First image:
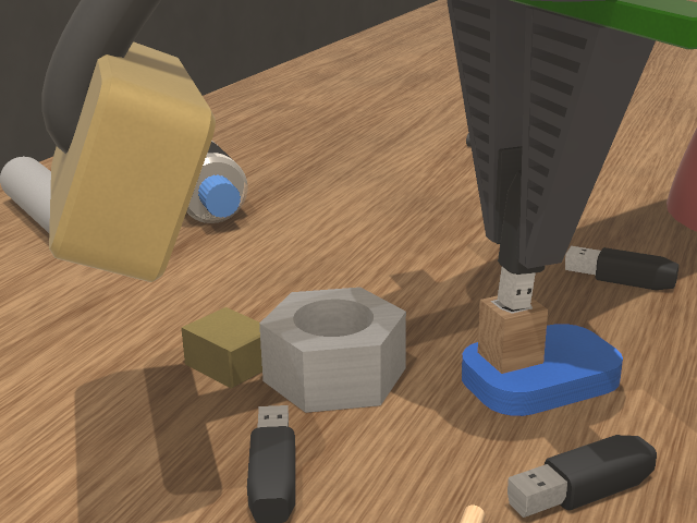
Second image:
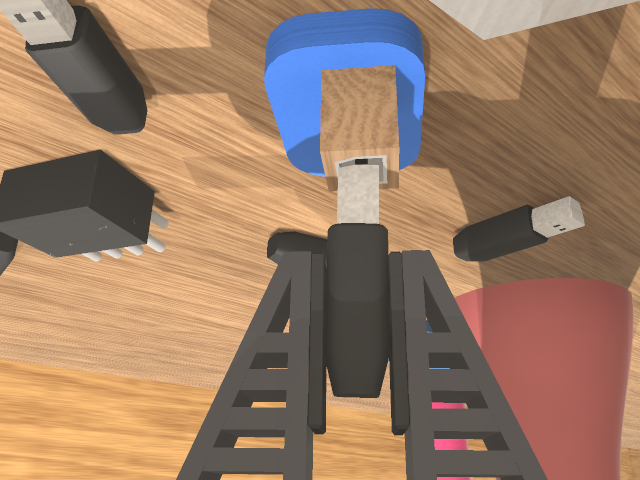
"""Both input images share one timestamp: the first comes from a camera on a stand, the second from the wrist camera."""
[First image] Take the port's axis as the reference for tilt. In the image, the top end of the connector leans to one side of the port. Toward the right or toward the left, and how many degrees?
Toward the right, 4°
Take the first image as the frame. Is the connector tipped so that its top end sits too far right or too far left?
right
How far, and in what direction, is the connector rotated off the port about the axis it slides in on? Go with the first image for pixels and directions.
3 degrees clockwise
